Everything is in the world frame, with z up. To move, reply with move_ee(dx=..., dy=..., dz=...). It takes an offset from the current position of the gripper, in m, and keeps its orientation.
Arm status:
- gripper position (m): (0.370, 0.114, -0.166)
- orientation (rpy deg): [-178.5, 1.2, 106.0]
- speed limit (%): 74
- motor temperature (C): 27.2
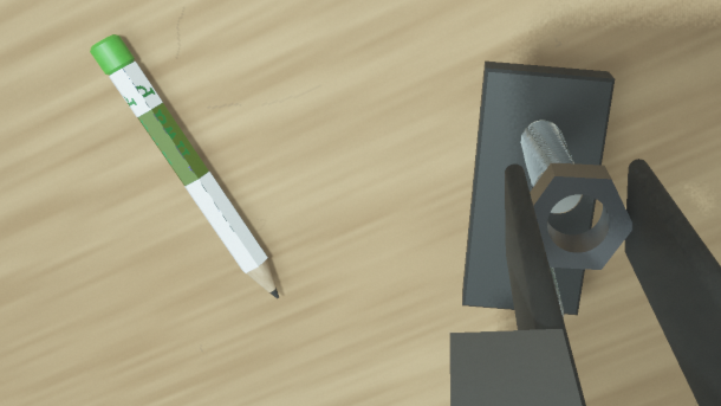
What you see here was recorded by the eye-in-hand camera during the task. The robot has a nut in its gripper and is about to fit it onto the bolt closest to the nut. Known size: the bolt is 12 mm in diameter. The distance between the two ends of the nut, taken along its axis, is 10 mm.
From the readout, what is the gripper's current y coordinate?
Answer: 0.114
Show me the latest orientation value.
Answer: [-178.5, 1.2, 106.0]
